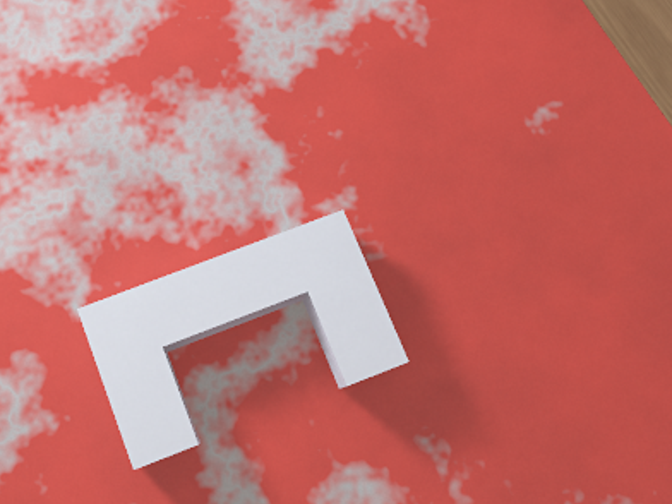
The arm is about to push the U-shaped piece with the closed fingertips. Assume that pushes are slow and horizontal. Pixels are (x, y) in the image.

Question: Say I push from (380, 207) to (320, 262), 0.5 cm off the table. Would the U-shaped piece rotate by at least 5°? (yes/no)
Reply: no
